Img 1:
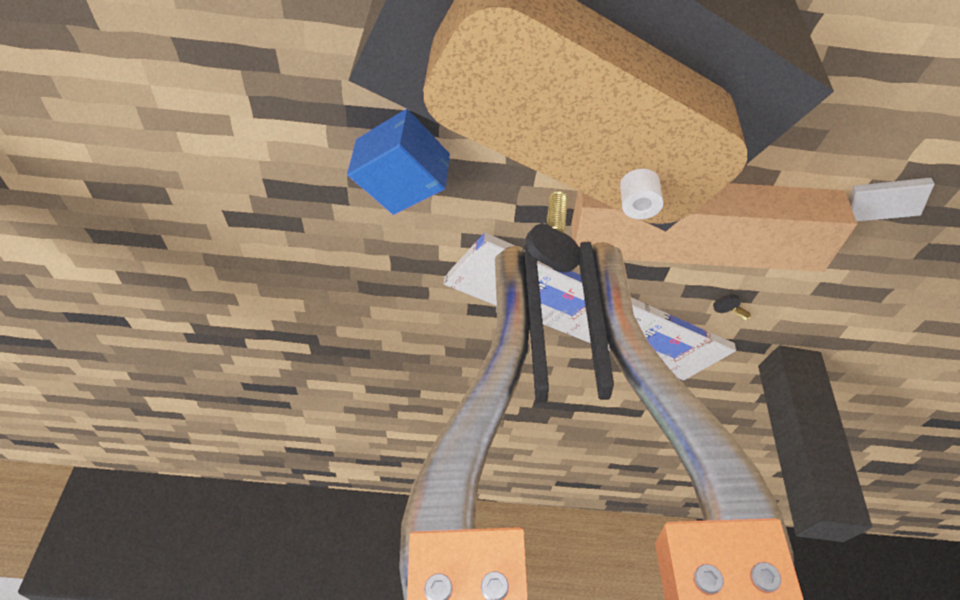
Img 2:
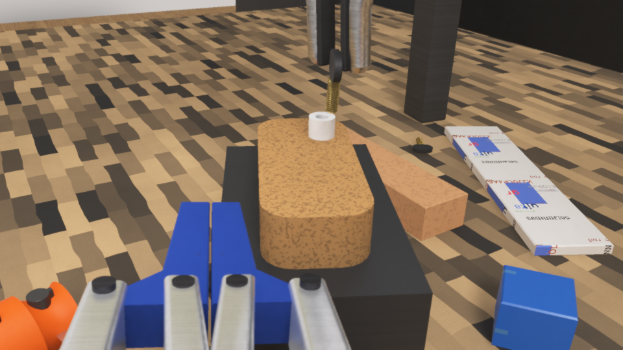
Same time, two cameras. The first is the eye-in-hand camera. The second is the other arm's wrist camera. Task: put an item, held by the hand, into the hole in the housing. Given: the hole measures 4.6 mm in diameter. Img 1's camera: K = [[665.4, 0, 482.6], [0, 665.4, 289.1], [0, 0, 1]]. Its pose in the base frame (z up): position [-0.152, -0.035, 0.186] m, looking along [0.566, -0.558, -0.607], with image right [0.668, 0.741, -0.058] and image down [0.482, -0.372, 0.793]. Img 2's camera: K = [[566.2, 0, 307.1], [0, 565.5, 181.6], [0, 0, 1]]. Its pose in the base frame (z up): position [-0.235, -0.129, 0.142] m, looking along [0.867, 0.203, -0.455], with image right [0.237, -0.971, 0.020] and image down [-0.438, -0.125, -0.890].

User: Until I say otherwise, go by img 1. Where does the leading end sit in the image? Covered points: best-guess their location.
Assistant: (558, 197)

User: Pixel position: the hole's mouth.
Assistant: (642, 205)

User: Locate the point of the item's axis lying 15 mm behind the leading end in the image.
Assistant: (553, 248)

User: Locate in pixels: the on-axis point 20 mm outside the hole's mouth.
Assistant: (650, 269)

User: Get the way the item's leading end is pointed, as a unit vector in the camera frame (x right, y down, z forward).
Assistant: [0.14, -0.79, 0.60]

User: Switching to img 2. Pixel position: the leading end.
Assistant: (331, 111)

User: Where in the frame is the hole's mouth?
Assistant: (322, 116)

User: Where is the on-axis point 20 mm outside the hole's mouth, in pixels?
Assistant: (323, 62)

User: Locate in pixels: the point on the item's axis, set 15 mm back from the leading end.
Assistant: (335, 65)

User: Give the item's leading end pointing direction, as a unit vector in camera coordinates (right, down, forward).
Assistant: [-0.07, 0.86, 0.51]

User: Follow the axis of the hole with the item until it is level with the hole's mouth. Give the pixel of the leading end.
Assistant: (330, 143)

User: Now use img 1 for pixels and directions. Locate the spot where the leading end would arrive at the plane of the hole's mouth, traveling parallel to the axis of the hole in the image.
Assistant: (558, 163)

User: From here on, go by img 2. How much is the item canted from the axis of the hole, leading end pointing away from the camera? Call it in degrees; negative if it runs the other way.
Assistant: +3.7

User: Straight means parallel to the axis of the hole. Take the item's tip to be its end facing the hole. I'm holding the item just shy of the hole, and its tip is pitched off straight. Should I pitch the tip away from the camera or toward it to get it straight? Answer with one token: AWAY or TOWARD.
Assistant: TOWARD

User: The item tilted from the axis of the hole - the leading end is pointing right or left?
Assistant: left

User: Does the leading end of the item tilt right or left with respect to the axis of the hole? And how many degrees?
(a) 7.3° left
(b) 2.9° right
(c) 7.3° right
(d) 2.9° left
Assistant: d

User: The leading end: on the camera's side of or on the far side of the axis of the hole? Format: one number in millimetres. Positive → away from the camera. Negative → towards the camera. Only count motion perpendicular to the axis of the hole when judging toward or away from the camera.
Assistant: -24.6

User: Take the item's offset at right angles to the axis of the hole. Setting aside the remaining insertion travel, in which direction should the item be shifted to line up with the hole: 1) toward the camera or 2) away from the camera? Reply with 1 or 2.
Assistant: 2

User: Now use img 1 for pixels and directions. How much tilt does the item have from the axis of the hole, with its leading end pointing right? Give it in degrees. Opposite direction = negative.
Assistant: +4.6
